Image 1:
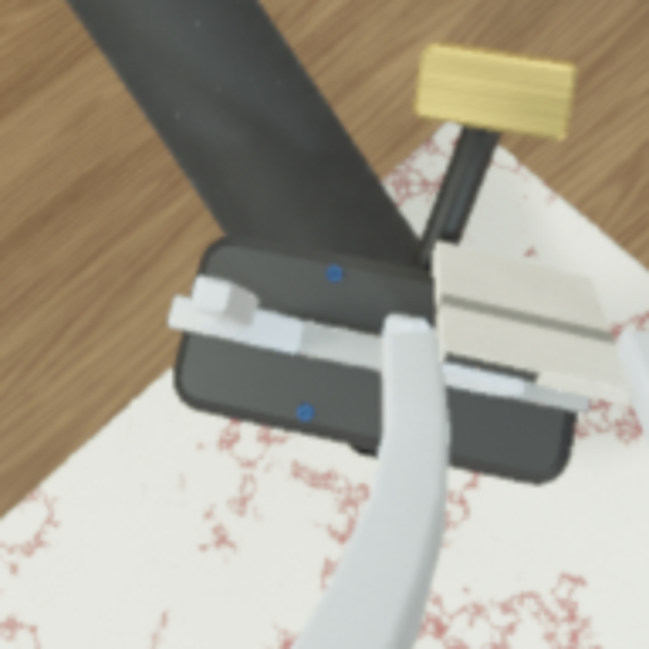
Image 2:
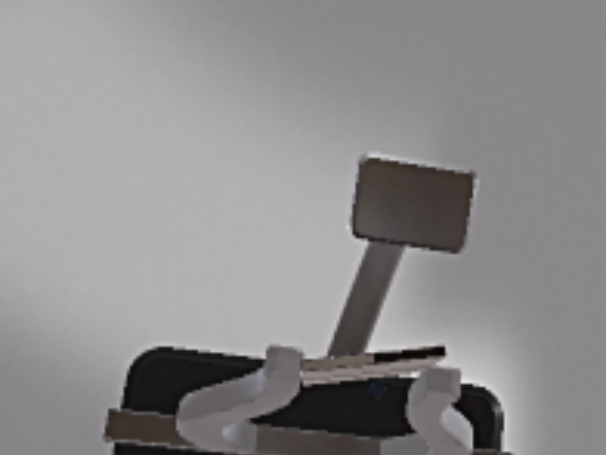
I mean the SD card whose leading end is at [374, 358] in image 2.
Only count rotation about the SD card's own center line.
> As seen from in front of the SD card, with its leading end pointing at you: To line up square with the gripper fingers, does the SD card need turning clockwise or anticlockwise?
clockwise

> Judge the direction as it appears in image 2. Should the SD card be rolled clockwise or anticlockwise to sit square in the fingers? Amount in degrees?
clockwise, 13.0 degrees

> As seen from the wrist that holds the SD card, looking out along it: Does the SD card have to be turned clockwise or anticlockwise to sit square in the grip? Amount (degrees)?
anticlockwise, 13.0 degrees

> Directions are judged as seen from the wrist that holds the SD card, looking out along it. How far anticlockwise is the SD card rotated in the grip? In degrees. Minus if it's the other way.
-13.0
